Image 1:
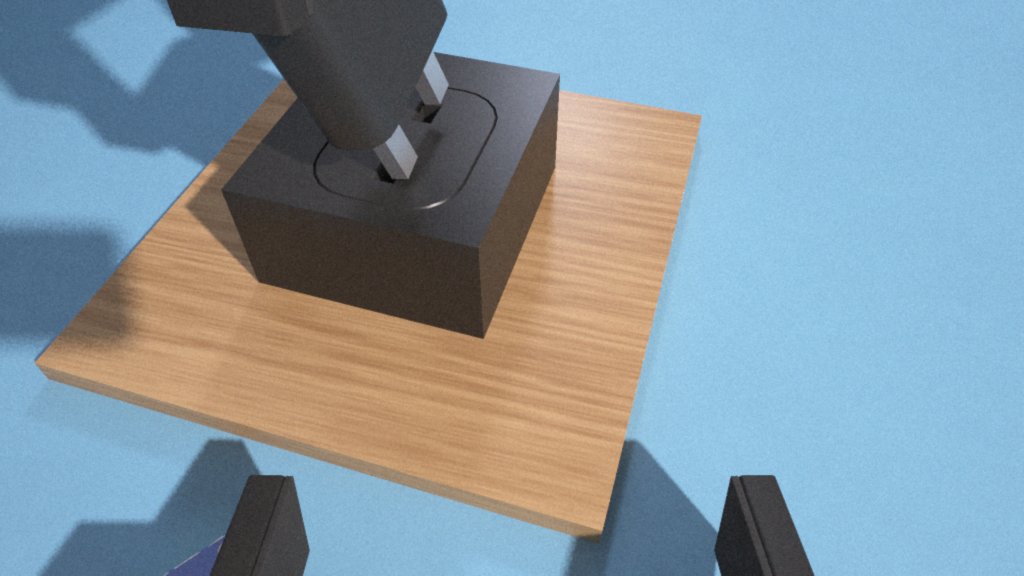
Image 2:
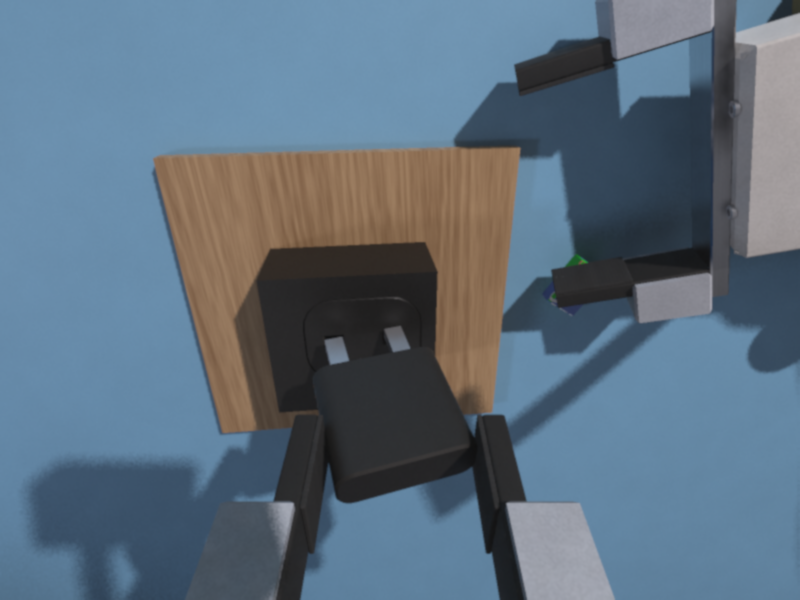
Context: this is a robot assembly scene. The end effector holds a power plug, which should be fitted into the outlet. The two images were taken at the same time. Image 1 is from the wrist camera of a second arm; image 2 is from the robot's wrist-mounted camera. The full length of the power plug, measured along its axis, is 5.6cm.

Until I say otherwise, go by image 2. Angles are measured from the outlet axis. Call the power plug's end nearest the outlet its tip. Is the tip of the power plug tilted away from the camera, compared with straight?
No
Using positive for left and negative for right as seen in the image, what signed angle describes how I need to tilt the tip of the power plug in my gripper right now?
-11°
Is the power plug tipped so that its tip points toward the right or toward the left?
Its tip points toward the left.
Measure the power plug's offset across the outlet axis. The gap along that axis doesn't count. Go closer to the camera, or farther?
Farther.
